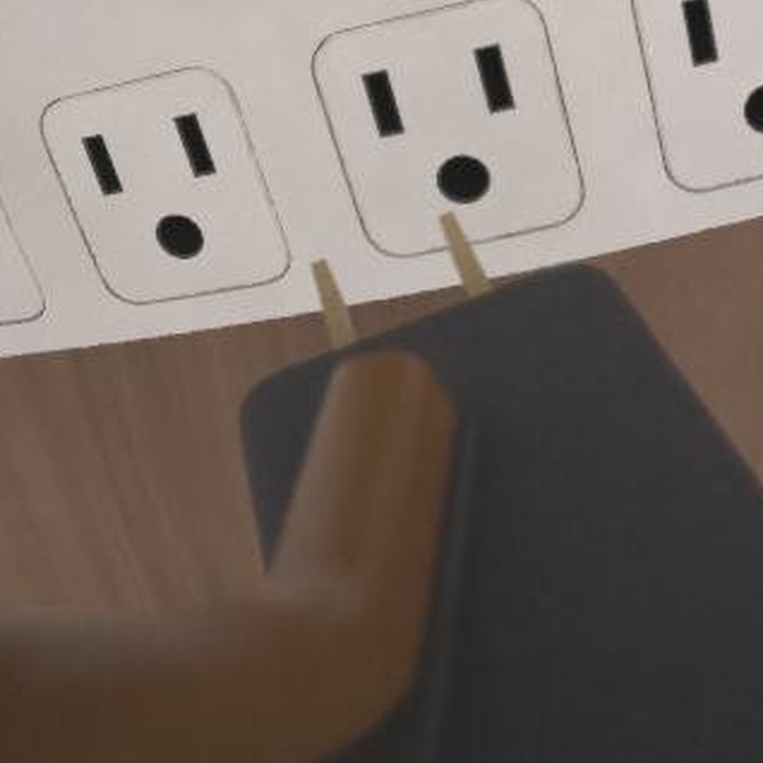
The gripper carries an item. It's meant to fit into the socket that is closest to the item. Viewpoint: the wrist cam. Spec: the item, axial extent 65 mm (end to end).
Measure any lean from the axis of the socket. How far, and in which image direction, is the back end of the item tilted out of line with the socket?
19° to the right
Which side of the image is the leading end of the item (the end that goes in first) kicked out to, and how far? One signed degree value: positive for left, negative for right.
19°
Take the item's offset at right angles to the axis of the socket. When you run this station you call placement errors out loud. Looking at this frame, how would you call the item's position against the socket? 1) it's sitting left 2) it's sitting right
1
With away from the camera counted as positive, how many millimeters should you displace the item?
-10.1 mm
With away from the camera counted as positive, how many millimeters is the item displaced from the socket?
10.1 mm
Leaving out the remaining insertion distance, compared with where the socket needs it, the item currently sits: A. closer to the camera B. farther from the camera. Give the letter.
B
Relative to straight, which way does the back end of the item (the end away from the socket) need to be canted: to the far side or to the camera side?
Camera side
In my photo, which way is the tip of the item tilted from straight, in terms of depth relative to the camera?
Toward the camera
